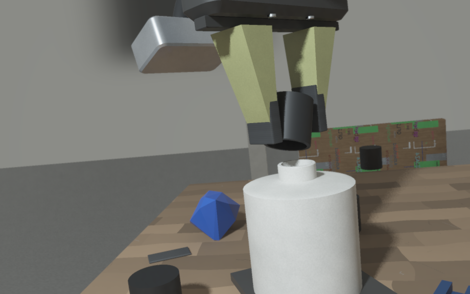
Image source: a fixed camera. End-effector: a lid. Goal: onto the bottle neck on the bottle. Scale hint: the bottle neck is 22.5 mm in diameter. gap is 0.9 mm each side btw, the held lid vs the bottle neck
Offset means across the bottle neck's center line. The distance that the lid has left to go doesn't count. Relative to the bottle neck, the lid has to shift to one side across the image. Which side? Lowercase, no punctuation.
right
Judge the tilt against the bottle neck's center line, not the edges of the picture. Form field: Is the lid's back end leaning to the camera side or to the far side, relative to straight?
The back end leans 23.3° to the far side.
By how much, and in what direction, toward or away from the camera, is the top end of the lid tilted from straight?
23.3° away from the camera
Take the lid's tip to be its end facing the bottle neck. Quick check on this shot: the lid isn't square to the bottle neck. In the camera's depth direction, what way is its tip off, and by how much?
Toward the camera, 23.3°
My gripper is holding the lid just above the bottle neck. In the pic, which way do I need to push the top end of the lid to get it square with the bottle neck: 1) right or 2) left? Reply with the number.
2
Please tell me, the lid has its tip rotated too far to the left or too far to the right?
Too far to the left.
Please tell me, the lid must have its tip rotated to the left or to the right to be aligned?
To the right.
